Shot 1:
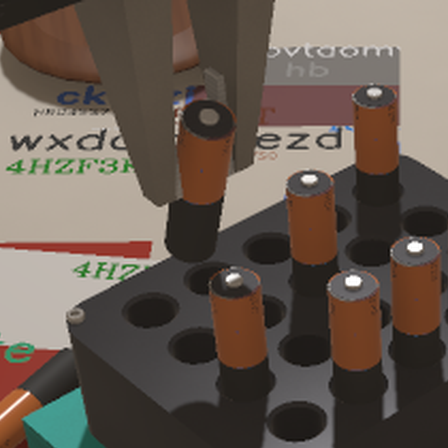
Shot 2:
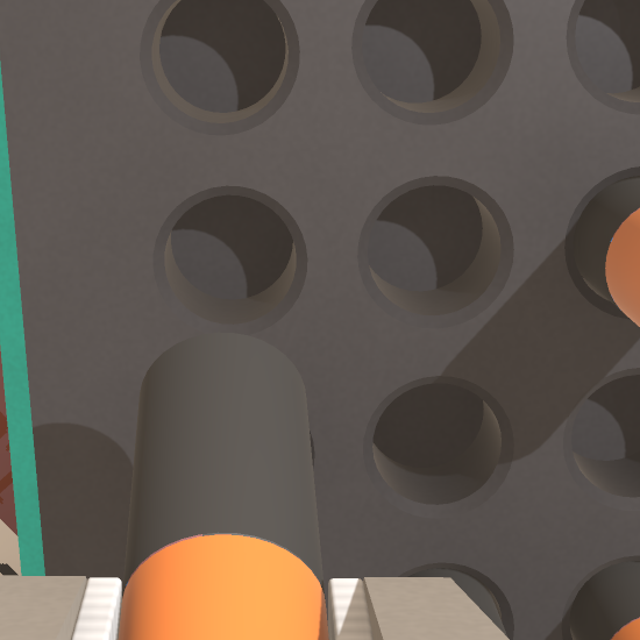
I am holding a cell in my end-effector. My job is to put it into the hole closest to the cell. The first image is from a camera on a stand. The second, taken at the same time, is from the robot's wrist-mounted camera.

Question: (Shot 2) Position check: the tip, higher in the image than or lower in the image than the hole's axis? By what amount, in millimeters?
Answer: Lower, 3.9 mm
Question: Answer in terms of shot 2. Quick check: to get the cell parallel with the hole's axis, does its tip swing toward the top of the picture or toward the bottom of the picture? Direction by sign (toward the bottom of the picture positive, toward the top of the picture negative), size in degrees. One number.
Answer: 18
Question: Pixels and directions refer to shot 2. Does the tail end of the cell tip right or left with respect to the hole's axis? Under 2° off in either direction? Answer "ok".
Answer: ok
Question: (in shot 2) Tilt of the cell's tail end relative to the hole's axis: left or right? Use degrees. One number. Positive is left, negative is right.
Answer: -1
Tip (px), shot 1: x=190, y=244
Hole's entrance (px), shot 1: x=197, y=345
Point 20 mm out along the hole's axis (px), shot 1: x=189, y=291
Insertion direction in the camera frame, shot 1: [-0.02, 0.70, 0.71]
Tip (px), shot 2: x=222, y=399
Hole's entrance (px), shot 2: x=230, y=262
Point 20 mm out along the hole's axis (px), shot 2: x=226, y=303
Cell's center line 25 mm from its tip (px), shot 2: x=223, y=610
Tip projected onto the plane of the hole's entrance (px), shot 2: x=230, y=296
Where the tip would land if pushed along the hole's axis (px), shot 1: x=204, y=351
